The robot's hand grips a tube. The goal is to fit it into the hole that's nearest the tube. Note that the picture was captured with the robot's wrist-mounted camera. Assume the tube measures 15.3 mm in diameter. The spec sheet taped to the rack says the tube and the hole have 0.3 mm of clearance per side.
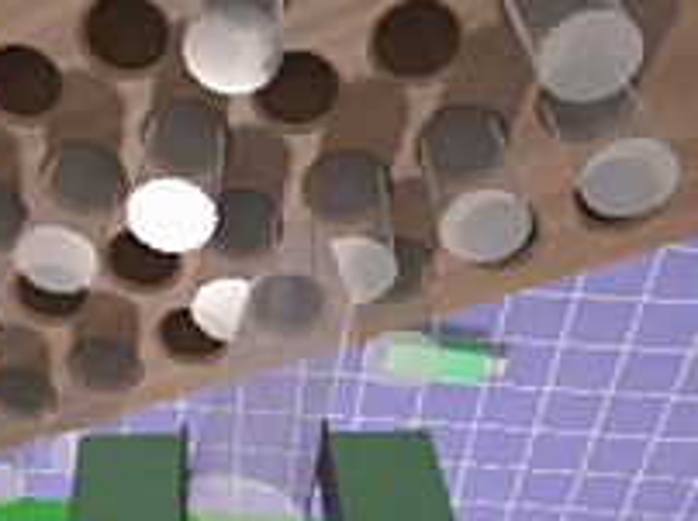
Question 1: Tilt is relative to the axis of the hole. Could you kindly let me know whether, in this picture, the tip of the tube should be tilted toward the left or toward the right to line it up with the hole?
The tip should be tilted toward the left.

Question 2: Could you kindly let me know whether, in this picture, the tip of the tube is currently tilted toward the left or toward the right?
The tip is tilted toward the right.

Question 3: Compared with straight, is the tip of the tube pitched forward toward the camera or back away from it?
The tip is pitched forward toward the camera.

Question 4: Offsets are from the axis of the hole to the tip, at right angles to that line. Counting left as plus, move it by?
2.9 mm

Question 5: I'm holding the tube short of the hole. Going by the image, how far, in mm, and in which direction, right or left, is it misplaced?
2.9 mm, right

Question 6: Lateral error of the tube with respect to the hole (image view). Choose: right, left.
Right

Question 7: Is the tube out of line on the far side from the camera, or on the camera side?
On the far side from the camera, 4.3 mm.

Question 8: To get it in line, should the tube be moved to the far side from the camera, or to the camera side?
To the camera side, 4.3 mm.
